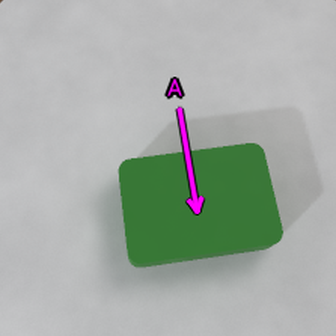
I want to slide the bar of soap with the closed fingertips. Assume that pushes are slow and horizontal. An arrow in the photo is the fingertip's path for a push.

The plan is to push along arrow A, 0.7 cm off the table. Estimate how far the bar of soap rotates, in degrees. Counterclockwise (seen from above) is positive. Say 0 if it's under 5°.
0
